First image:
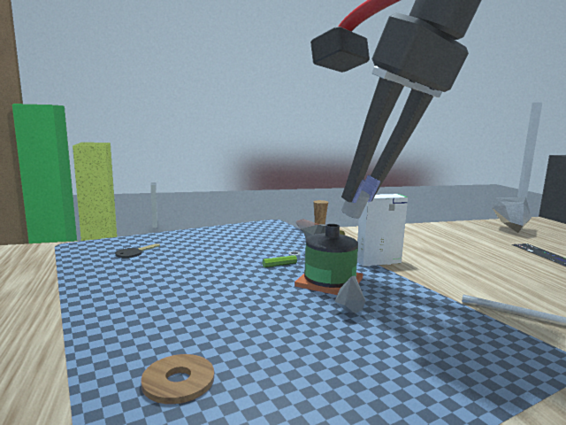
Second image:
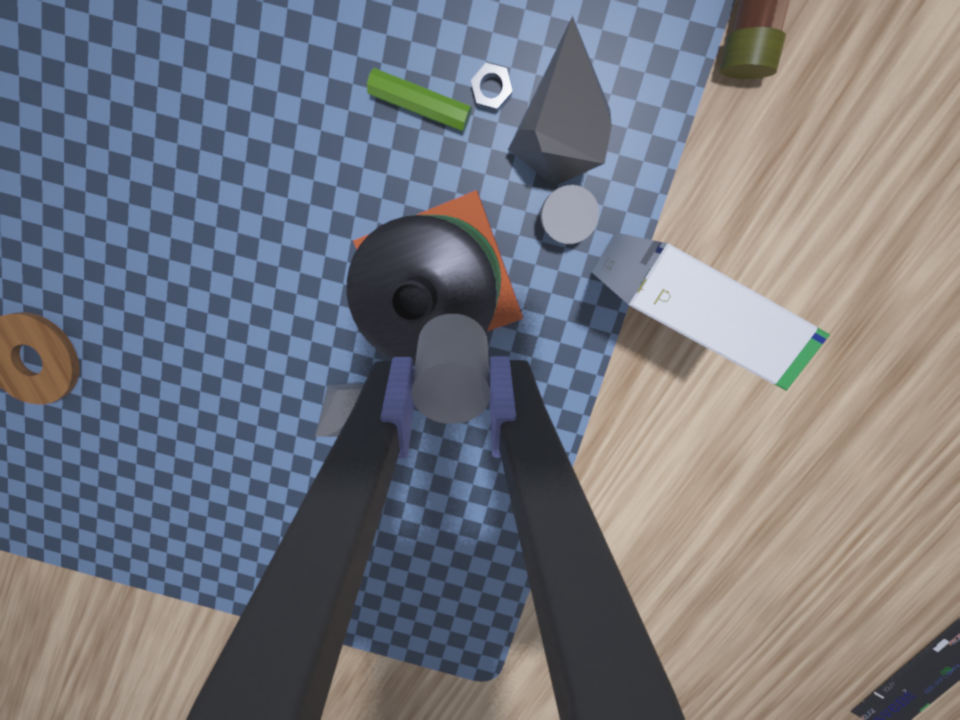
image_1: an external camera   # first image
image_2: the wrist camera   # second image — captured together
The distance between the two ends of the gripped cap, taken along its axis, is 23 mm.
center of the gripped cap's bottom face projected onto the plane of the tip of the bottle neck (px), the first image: (349, 224)
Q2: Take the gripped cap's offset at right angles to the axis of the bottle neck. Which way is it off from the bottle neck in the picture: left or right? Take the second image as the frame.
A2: Right
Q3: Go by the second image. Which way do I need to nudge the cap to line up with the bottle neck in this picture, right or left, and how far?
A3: Left, 14.2 mm
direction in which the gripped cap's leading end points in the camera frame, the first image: [-0.33, 0.86, 0.38]
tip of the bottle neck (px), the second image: (410, 302)
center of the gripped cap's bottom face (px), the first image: (350, 213)
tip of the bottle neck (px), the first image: (332, 225)
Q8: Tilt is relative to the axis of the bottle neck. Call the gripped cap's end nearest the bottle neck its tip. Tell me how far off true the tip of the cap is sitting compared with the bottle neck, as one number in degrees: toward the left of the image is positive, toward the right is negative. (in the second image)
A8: 6°
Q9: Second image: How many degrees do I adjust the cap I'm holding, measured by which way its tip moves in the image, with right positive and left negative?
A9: 6°
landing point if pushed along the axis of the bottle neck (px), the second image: (458, 333)
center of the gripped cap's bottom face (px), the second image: (453, 342)
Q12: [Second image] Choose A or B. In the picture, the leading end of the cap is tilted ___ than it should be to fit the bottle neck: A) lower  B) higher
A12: B
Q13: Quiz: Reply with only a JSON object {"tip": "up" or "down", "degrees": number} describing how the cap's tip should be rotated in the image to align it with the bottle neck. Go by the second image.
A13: {"tip": "down", "degrees": 20}
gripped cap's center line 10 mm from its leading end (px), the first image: (354, 204)
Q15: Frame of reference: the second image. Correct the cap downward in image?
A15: No
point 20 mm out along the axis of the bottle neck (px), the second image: (393, 315)
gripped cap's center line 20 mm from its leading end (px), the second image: (451, 388)
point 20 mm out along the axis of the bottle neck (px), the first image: (333, 204)
